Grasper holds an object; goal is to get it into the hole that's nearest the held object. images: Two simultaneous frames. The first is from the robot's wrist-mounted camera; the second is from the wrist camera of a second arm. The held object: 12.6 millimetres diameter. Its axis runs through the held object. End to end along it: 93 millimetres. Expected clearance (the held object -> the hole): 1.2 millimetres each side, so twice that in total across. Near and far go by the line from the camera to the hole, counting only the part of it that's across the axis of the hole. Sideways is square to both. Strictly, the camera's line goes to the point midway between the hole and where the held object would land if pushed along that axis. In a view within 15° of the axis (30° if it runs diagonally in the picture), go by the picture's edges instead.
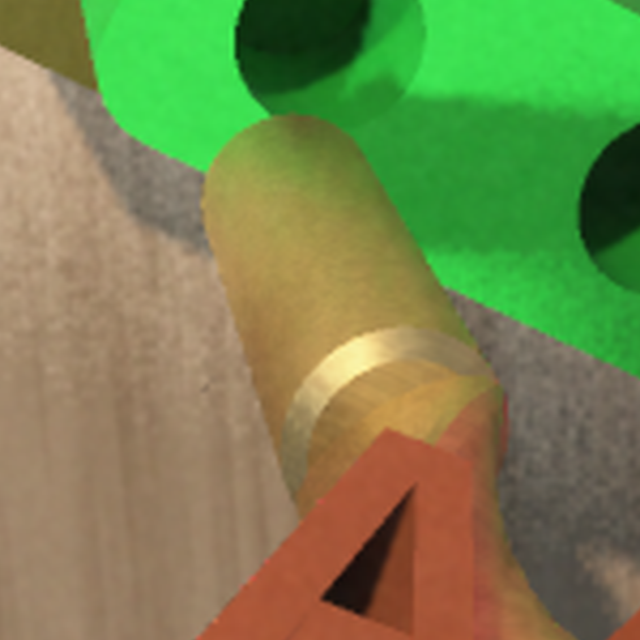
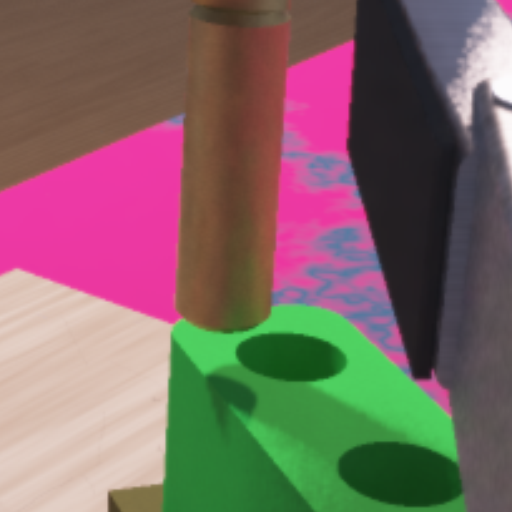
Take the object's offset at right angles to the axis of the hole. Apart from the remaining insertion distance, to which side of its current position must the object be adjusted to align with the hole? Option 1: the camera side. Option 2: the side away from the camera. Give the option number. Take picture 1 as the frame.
1

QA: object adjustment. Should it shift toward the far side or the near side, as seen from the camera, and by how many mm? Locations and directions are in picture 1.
Near side, 6.3 mm

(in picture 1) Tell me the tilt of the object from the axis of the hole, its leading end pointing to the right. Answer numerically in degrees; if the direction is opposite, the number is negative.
0.0
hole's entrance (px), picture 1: (331, 38)
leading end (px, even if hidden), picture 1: (285, 192)
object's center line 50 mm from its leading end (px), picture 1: (434, 524)
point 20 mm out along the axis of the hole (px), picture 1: (381, 113)
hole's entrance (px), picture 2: (291, 356)
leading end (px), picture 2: (222, 316)
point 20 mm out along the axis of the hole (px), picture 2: (300, 215)
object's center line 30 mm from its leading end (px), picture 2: (235, 96)
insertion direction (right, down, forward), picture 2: [-0.03, 0.97, 0.25]
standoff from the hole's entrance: 7.1 mm
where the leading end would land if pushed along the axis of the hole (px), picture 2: (219, 366)
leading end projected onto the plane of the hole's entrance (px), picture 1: (271, 162)

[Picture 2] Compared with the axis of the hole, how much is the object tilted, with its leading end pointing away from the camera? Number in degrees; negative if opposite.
0.0
